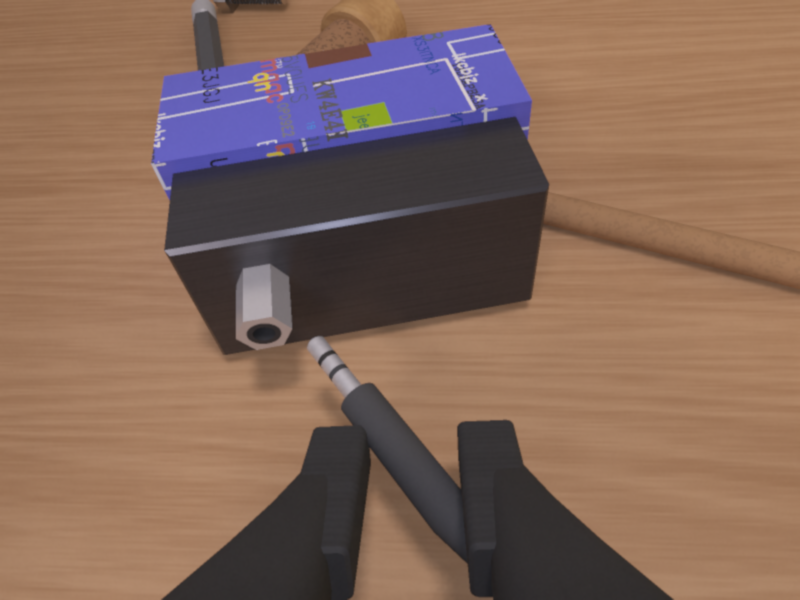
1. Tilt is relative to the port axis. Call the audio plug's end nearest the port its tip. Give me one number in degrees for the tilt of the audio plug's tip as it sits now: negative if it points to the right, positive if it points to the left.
+26°

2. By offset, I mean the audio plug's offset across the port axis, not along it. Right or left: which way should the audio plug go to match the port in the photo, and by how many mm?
Left, 8 mm

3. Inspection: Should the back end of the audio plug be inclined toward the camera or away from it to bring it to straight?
The back end should be inclined 5° away from the camera.

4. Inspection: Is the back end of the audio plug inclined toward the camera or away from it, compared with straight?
The back end is inclined 5° toward the camera.
